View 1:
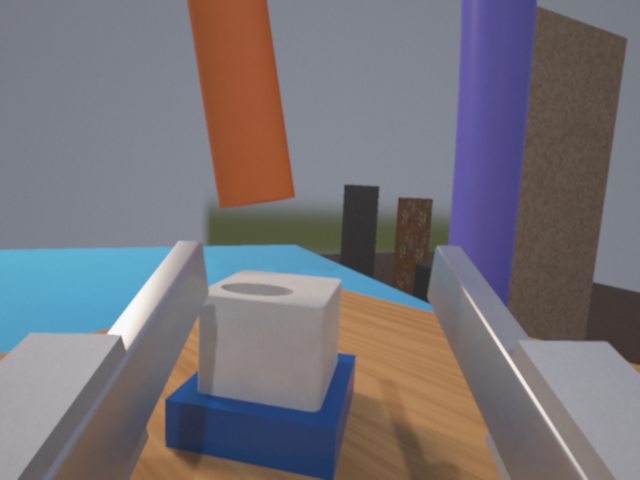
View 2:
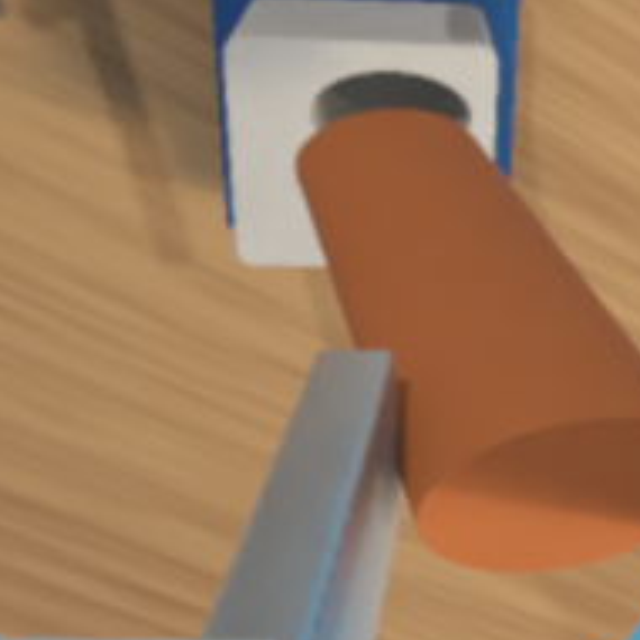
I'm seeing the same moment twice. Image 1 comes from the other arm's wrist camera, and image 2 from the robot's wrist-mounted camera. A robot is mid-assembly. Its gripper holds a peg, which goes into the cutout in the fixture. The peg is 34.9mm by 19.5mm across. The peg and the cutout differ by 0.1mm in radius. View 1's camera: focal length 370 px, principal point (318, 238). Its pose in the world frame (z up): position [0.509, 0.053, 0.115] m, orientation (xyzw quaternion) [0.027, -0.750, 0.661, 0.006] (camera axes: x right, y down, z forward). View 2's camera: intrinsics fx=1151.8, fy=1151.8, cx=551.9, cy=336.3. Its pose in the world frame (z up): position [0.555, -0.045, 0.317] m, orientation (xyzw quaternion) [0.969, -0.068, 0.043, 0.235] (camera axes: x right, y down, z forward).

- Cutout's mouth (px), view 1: (257, 289)
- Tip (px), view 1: (257, 202)
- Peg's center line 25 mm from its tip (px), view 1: (248, 146)
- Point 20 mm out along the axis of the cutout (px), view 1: (258, 246)
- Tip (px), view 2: (388, 160)
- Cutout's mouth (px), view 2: (391, 115)
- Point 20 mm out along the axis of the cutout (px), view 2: (390, 143)
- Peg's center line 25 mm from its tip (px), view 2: (416, 210)
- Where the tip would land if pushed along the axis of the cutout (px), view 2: (390, 102)
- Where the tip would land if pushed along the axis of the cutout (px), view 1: (254, 290)
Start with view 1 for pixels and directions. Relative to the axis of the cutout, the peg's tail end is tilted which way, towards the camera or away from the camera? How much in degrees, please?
5° away
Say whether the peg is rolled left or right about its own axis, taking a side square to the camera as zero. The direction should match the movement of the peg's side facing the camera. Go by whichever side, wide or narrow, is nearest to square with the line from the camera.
Left
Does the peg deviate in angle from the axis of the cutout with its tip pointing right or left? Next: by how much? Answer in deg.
10° right
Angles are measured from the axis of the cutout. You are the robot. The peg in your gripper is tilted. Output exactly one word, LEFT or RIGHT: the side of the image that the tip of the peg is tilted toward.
RIGHT
